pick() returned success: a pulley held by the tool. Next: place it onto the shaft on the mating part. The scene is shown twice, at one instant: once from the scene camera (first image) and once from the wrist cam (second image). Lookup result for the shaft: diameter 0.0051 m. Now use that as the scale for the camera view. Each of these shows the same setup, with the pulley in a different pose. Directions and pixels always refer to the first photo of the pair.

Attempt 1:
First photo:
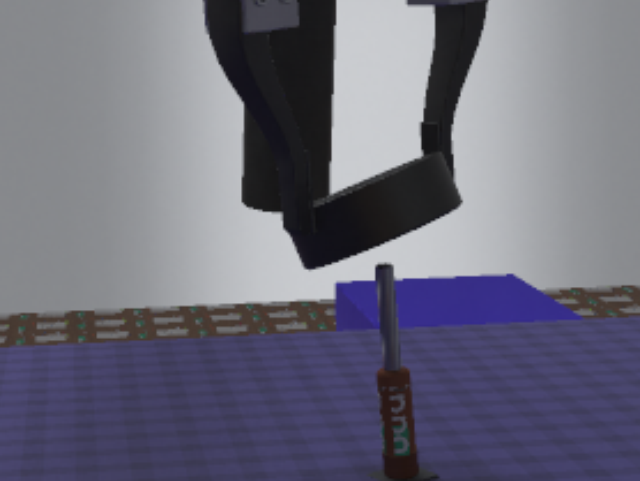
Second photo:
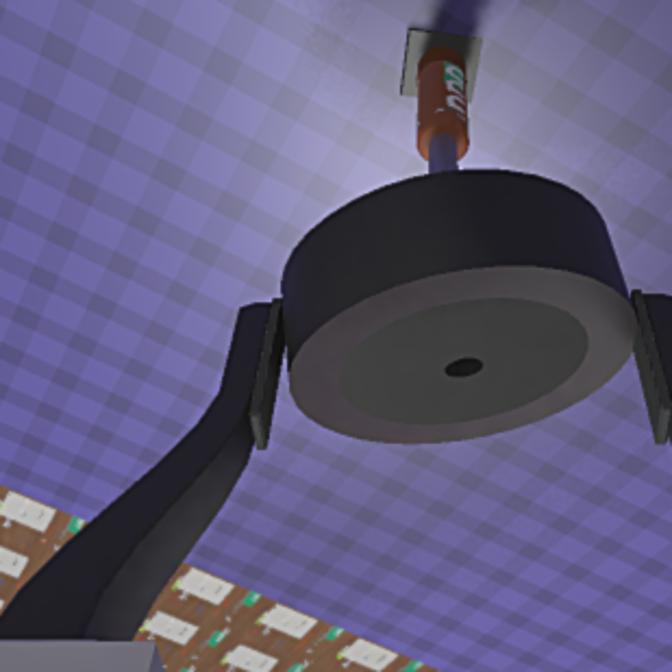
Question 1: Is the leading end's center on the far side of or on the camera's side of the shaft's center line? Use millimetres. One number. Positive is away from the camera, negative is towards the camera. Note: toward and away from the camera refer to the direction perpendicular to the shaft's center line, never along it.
-0.8
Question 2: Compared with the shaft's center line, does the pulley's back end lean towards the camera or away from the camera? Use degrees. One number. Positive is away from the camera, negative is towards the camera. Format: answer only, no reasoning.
7
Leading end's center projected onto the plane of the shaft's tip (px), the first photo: [386, 265]
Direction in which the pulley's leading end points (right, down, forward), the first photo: [0.39, 0.92, -0.07]

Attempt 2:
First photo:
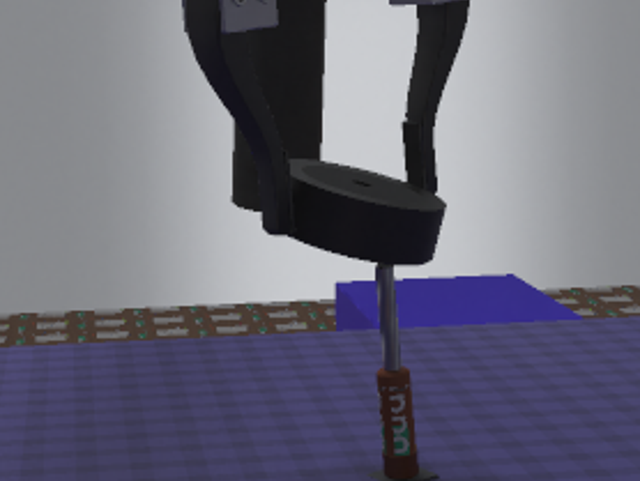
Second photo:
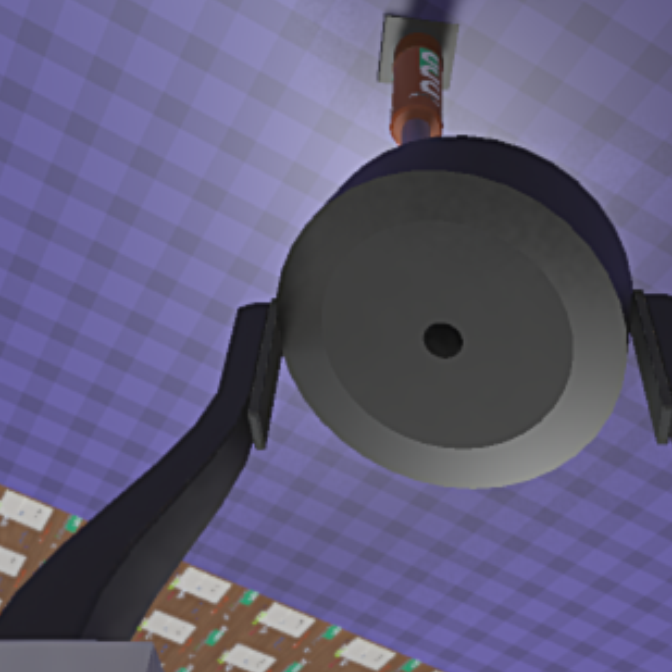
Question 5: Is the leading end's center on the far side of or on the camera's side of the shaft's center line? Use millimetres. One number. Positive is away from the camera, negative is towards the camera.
-1.4
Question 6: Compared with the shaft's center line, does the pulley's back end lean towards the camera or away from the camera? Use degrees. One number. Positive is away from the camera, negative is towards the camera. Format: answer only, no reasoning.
-1
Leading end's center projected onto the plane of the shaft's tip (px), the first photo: [351, 268]
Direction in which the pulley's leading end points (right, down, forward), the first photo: [-0.23, 0.97, 0.10]

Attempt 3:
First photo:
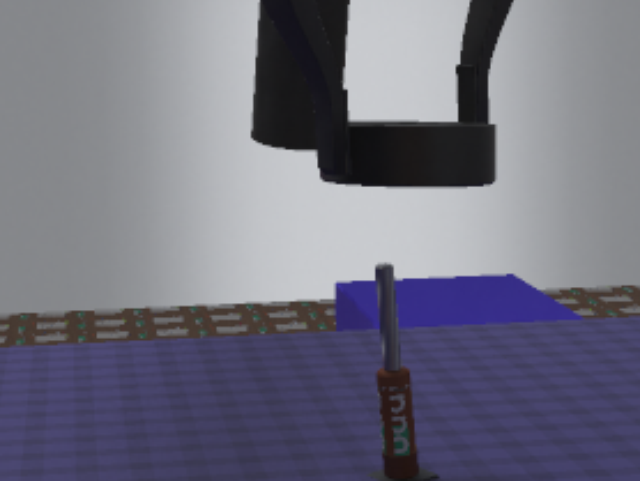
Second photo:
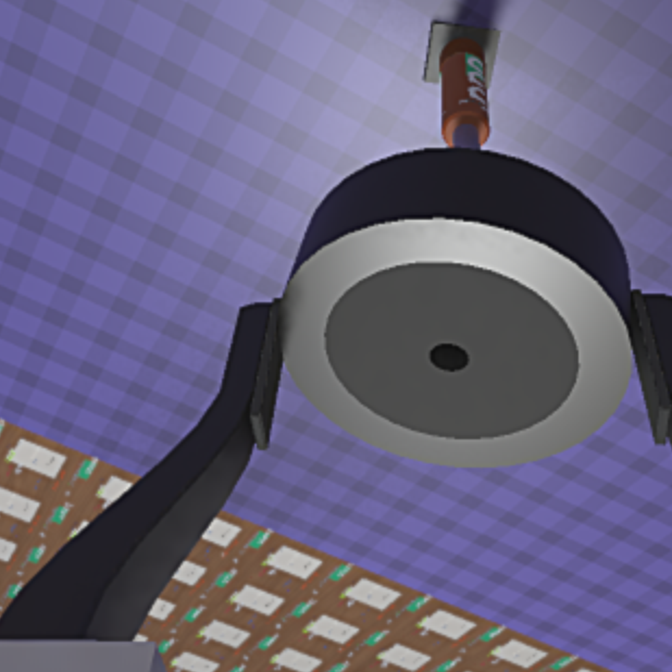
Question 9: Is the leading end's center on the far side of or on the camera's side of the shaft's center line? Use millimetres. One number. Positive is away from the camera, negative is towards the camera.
-5.8
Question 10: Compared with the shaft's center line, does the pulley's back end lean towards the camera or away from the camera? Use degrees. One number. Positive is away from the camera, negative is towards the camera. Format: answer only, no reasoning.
6
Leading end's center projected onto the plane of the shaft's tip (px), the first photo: [414, 267]
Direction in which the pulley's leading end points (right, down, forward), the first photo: [-0.01, 1.00, -0.02]

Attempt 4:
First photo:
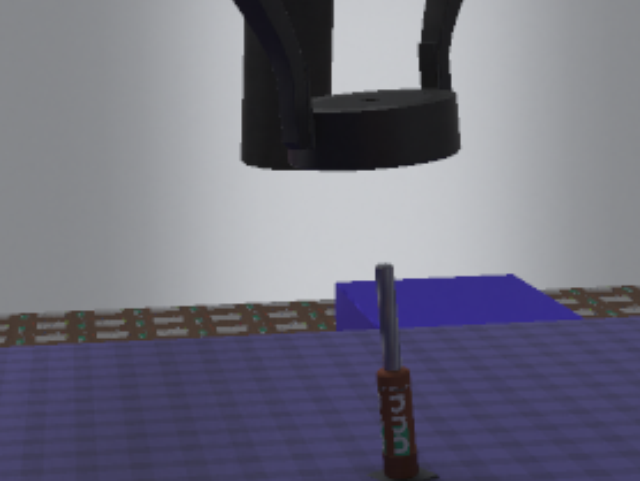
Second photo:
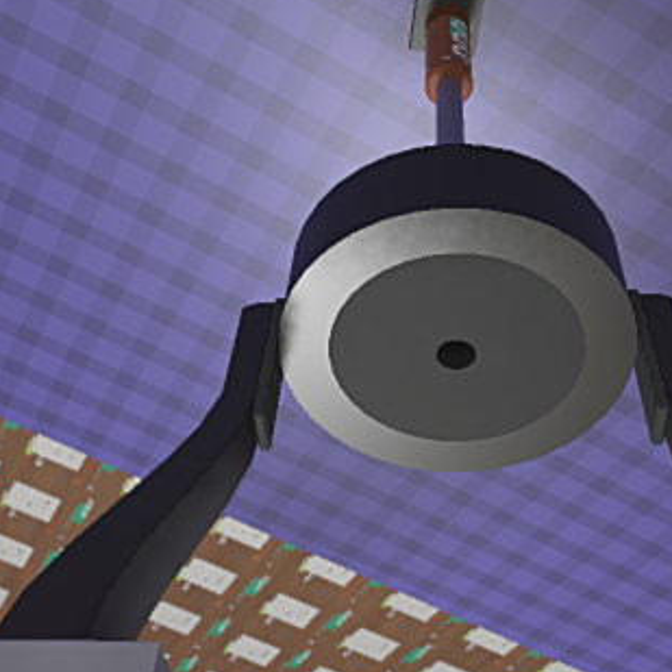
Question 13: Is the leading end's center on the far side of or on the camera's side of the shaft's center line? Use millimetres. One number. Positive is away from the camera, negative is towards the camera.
0.0
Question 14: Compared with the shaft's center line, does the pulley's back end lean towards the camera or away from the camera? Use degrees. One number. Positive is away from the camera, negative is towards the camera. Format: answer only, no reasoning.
0
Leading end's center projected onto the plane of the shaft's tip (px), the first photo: [383, 264]
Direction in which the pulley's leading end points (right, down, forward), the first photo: [0.09, 0.99, 0.07]

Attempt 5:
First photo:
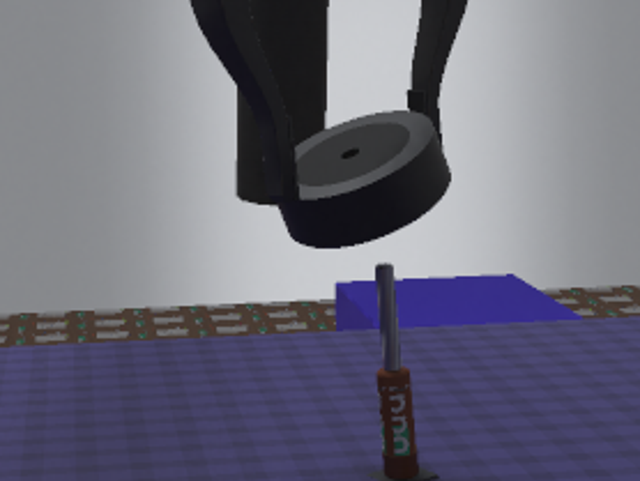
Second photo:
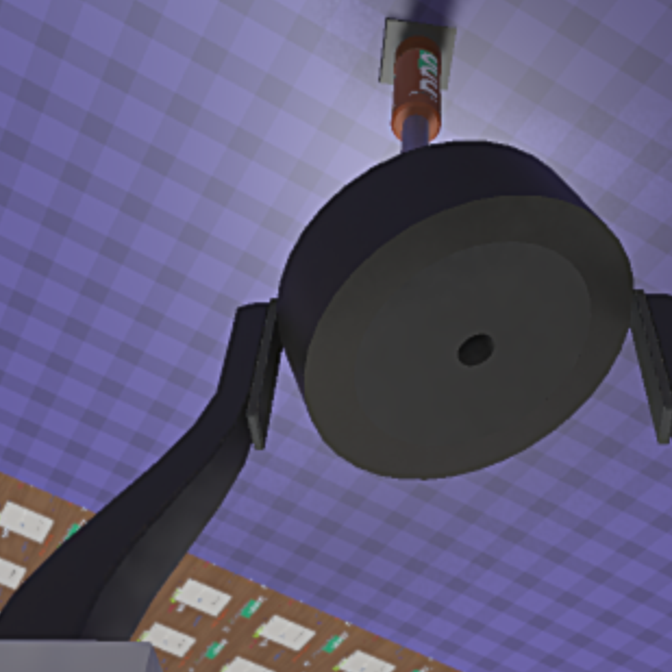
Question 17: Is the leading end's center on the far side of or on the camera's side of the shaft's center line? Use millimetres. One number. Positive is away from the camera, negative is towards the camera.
-2.2
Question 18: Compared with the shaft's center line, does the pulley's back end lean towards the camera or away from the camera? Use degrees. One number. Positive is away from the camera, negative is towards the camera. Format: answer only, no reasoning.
-15
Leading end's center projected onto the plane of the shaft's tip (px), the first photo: [375, 266]
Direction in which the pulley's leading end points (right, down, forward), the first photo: [0.36, 0.89, 0.30]

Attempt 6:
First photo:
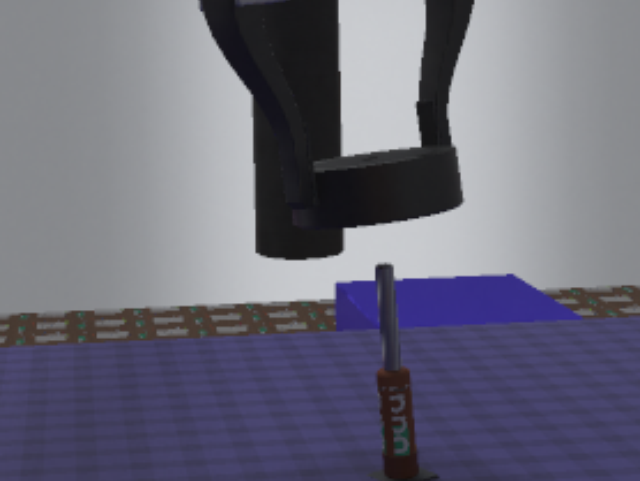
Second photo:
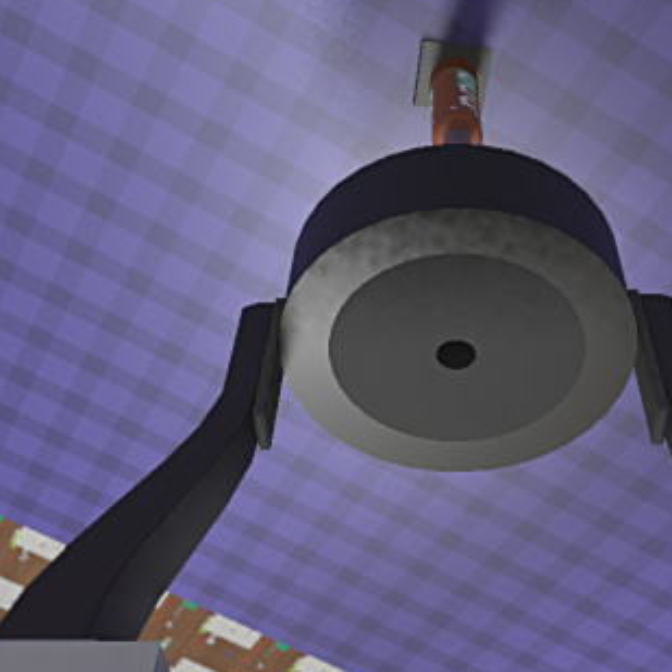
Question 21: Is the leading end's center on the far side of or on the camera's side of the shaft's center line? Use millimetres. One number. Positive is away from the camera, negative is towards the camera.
2.6
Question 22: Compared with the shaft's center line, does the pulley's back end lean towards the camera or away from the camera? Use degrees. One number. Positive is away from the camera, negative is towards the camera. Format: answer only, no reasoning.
4
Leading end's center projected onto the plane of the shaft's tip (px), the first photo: [382, 262]
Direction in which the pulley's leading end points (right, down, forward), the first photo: [0.14, 0.99, -0.01]
